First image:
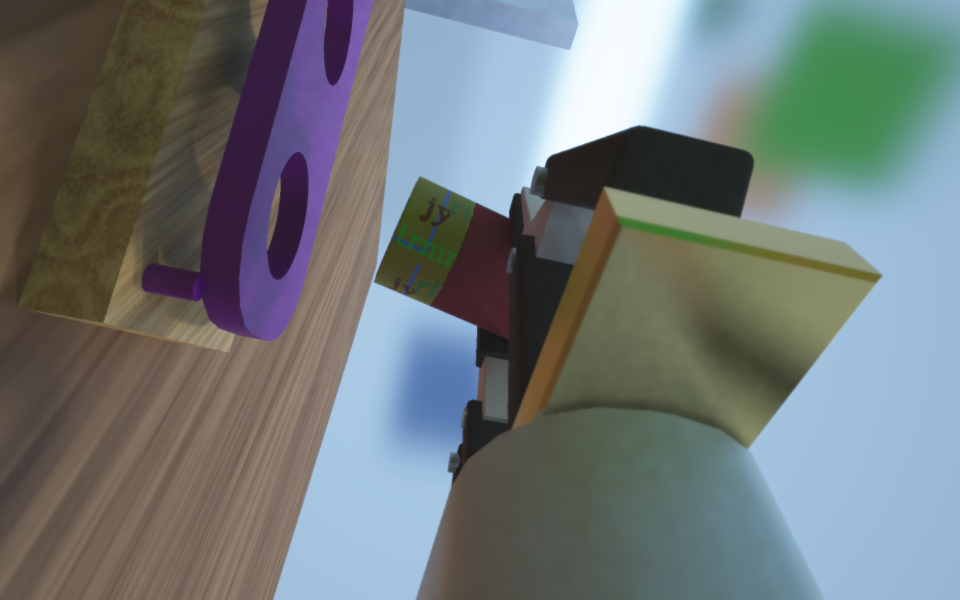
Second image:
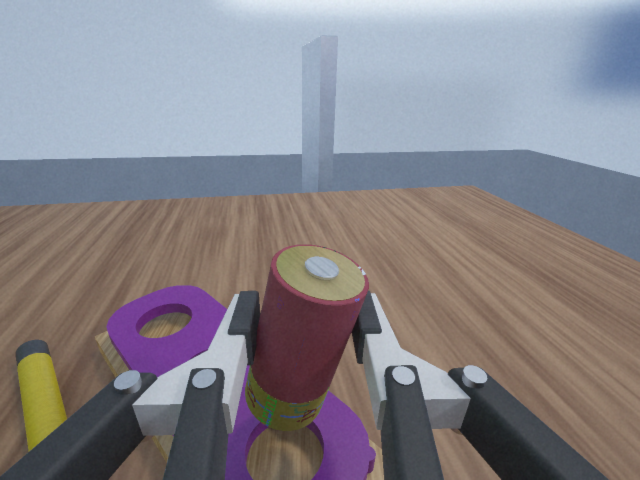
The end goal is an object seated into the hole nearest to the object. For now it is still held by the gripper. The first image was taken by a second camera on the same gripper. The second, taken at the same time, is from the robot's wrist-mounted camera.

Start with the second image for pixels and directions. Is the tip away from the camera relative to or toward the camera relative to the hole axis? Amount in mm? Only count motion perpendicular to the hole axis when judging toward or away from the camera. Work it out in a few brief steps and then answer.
The second image: tip at (284, 392), hole at (284, 447)
The first image: tip at (395, 229), hole at (289, 217)
Let g be the gap along the axis, d the offset away from the second image's camera, and s the offset to the right in the second image
s ≈ 0.6 mm
In the second image it looks 15.4 mm out along the axis: 0.51 g + 0.86 d = 15.4
In the first image it looks 22.4 mm out along the axis: 0.97 g + 0.21 d + 0.15 s = 22.4
Solving: g = 21.9 mm, d = 4.9 mm
Answer: Away, 4.9 mm
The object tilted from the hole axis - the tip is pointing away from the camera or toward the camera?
Away
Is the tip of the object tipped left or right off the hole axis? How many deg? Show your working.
Tip at (284, 392)
50 mm back along its center line: (321, 270)
If it were straight, that would be at (279, 261)
The difference has a component of 40.8 px right
At about 3.84 px/mm, that's 40.8 / 3.84 = 10.6 mm
Its back end leans asin(10.6 / 50) = 12° that way, so its tip points left
Answer: Left, 12°
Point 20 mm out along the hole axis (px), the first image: (383, 236)
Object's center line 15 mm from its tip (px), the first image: (456, 256)
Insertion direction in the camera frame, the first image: [-0.97, -0.19, -0.11]
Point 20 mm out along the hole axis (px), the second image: (283, 409)
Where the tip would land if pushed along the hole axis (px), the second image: (286, 433)
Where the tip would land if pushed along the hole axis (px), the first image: (296, 208)
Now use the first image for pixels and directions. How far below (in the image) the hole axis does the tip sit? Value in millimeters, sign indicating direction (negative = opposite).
-2.2
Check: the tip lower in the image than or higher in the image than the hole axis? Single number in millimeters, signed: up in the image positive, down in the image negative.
2.2
